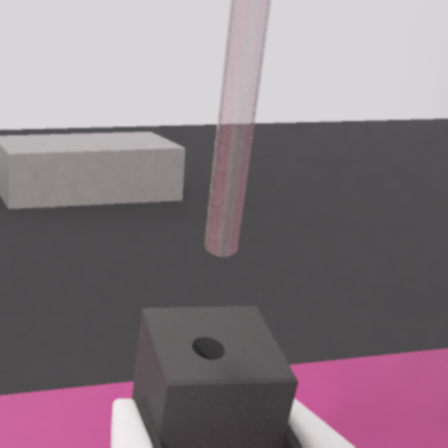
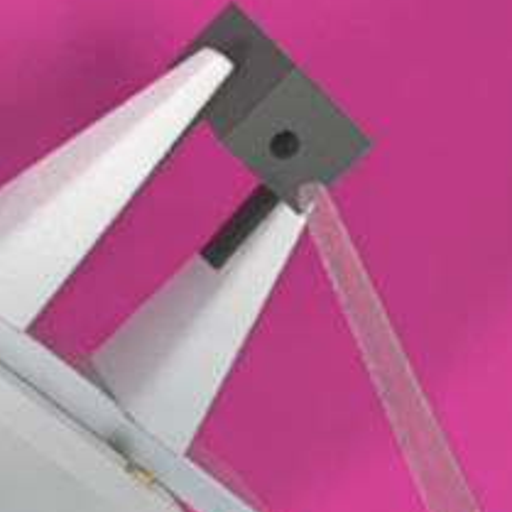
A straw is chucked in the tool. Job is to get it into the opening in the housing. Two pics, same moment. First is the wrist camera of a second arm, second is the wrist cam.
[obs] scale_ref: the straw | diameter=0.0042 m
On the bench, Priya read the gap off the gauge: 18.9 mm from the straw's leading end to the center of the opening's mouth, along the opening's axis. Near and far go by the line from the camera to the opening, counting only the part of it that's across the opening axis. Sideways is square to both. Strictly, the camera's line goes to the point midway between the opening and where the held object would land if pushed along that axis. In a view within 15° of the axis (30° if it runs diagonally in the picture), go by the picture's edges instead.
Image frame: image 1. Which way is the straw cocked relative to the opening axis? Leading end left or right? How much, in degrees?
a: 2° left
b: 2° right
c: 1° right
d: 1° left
b
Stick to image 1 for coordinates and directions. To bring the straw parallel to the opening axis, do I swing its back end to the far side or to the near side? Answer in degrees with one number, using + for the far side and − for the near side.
+7
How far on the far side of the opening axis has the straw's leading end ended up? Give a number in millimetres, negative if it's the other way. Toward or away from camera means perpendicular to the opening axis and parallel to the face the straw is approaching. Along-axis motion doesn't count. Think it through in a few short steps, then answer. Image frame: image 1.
Image 1: leading end at [220, 246], opening at [208, 348]
Image 2: leading end at [312, 195], opening at [284, 145]
Let g be the gap along the axis, d the offset away from image 1's camera, and s the offset to the right in image 1
s ≈ -0.8 mm
In image 1 it looks 13.2 mm out along the axis: 0.76 g + 0.65 d = 13.2
In image 2 it looks -1.5 mm across the axis (right is positive): 0.96 d - 0.29 s = -1.5
Solving: g = 18.9 mm, d = -1.8 mm
Answer: -1.8
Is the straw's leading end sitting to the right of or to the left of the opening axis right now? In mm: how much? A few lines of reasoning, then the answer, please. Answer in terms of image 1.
Leading end at [220, 246], opening at [208, 348]
Gap along the axis ≈ 18.9 mm
Pushed straight in, it lands at [201, 354]
Its miss has a component of 5.5 px left
Scale that way ≈ 7.2 px/mm
Offset = 5.5 / 7.2 = 0.8 mm
Answer: Left, 0.8 mm
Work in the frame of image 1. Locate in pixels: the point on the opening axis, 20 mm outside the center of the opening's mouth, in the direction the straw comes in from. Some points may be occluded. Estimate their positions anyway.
[229, 233]
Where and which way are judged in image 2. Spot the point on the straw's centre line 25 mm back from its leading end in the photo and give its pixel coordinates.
[349, 280]
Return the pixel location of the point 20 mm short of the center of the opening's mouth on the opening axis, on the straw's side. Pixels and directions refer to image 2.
[327, 198]
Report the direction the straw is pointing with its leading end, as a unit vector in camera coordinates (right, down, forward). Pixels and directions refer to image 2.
[-0.09, -0.39, 0.92]
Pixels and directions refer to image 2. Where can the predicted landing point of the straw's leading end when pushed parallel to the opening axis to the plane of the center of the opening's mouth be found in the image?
[272, 145]
